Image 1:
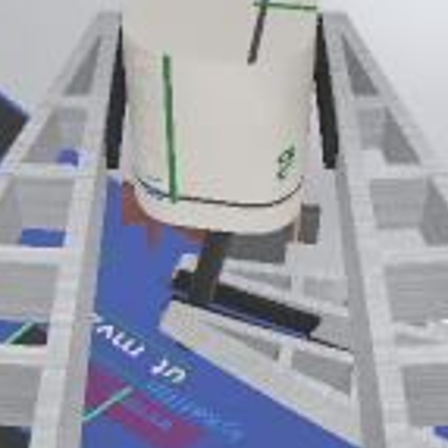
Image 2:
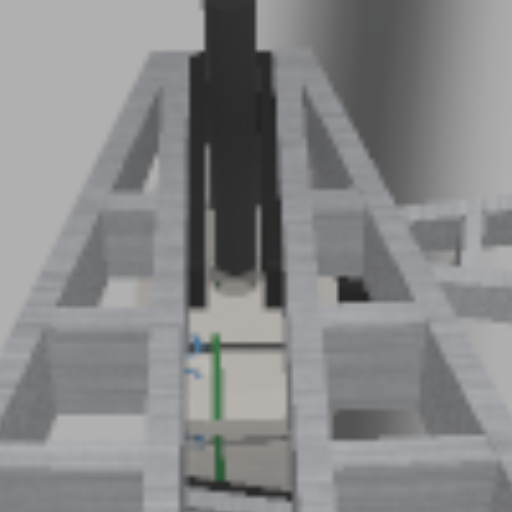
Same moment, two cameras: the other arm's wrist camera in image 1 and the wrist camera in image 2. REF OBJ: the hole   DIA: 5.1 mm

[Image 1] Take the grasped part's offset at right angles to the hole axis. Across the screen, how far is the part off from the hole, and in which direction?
2.8 mm to the right
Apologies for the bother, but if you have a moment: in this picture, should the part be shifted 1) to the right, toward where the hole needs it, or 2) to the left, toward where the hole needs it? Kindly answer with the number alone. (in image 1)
2
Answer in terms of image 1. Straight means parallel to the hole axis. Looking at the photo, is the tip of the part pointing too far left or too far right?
It's pointing too far right.
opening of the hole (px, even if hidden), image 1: (202, 185)
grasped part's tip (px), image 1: (221, 226)
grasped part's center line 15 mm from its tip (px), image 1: (205, 279)
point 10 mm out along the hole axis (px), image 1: (203, 227)
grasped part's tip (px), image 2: (235, 258)
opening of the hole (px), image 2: (234, 270)
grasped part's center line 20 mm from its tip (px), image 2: (232, 123)
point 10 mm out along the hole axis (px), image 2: (234, 227)
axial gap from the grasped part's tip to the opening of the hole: 9.1 mm
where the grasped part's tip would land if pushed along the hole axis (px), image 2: (236, 296)
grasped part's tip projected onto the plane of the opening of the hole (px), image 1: (220, 188)
